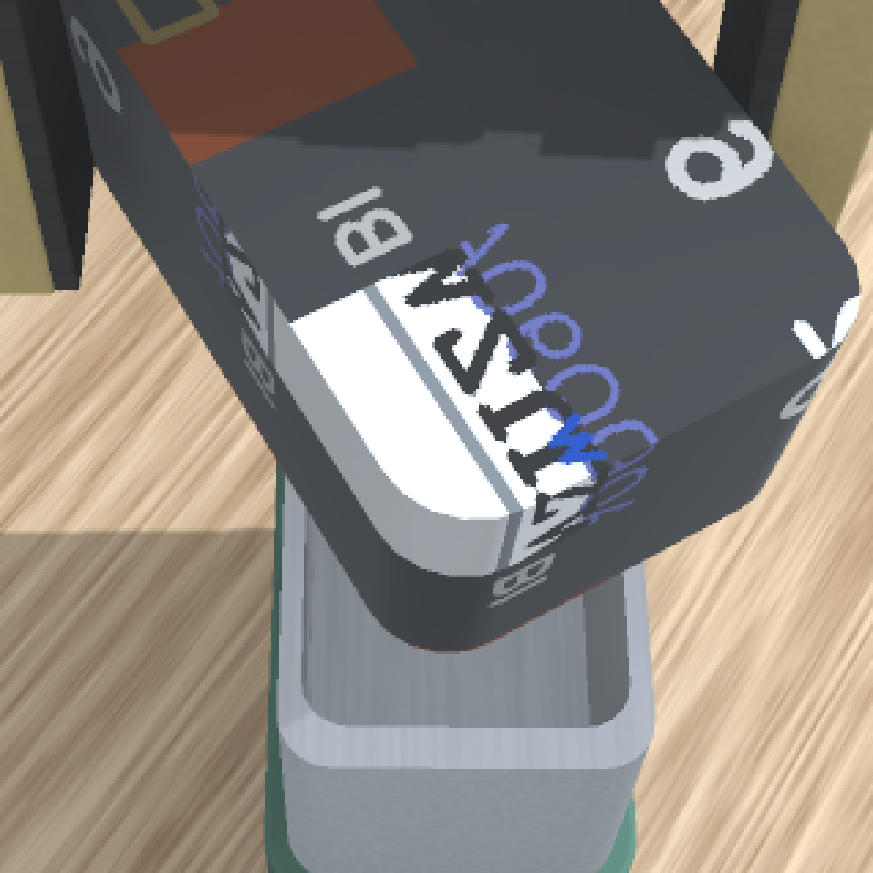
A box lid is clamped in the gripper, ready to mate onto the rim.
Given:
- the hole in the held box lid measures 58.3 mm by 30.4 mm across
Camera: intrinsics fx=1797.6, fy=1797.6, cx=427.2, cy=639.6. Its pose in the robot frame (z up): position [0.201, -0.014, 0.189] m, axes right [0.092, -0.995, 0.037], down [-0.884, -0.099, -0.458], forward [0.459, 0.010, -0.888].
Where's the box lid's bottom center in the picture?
(396, 248)

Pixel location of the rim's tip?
(461, 452)

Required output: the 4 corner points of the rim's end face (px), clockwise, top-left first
(293, 183), (616, 189), (659, 769), (275, 767)

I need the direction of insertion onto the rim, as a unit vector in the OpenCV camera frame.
[-0.04, 0.46, 0.89]

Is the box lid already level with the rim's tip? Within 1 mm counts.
no

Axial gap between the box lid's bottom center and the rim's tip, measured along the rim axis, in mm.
21 mm

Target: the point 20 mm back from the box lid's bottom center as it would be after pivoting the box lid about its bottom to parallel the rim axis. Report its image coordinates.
(402, 44)

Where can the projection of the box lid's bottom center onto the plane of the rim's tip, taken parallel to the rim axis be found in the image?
(391, 407)

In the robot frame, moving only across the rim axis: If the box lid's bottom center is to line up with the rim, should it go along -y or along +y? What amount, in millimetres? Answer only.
-y, 6 mm

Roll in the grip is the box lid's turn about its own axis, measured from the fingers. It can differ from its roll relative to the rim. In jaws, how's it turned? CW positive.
-30°

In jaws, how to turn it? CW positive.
+30°

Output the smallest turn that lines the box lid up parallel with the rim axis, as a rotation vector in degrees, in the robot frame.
[-2, 6, 0]

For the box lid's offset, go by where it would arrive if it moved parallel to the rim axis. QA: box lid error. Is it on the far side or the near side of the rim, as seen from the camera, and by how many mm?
Far side, 4 mm

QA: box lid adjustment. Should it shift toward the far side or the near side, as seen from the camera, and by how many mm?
Near side, 4 mm

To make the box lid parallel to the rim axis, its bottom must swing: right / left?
right

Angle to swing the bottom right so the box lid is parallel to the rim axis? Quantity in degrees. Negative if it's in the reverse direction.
2

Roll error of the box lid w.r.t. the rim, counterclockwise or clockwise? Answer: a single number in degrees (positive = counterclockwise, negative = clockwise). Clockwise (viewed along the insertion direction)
30

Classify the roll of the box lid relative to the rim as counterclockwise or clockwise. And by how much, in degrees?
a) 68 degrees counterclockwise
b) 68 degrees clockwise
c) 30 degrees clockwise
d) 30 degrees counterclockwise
d

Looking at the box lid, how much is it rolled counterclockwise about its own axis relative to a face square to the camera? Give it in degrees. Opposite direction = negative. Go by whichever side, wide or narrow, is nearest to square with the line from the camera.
35

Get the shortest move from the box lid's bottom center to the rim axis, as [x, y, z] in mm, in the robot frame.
[-3.7, -6.2, 0.0]

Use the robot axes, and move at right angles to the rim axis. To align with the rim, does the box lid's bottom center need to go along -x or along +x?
-x

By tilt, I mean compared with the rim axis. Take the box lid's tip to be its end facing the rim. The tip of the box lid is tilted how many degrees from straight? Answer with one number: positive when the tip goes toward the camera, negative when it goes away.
-6°
